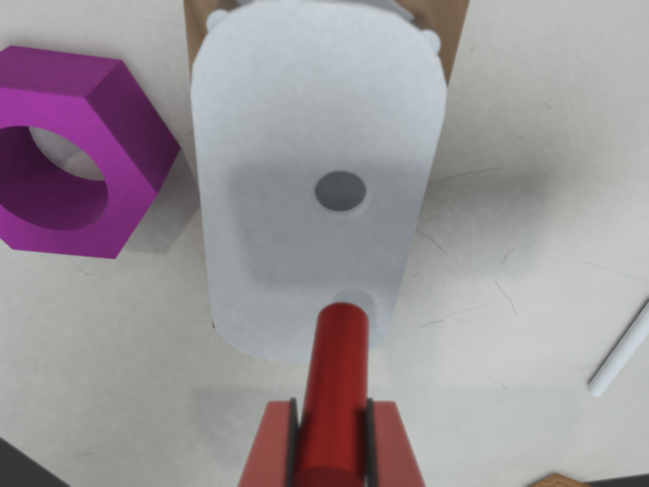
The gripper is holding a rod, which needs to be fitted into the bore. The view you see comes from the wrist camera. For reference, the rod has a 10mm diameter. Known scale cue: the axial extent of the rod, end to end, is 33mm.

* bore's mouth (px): (340, 196)
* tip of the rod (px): (342, 322)
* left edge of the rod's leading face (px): (316, 322)
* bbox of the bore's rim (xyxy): [314, 173, 367, 217]
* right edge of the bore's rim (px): (367, 195)
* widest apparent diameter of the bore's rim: 53 px
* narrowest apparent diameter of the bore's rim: 44 px
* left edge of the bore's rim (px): (314, 197)
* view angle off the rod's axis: 41 deg
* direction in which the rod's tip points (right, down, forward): [0.08, -0.52, 0.85]
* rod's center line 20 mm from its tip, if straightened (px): (346, 419)
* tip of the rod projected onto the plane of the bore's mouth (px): (340, 260)
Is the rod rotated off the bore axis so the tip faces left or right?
right
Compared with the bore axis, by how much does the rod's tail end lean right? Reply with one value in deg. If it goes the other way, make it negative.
-5
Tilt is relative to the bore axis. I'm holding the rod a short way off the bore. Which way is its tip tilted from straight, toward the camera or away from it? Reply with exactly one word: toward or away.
away
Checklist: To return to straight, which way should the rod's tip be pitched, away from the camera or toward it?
The tip should be pitched 8° toward the camera.
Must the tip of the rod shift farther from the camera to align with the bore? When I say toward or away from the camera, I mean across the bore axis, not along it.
no
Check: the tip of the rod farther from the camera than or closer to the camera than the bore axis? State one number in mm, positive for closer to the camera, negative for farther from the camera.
-16.8
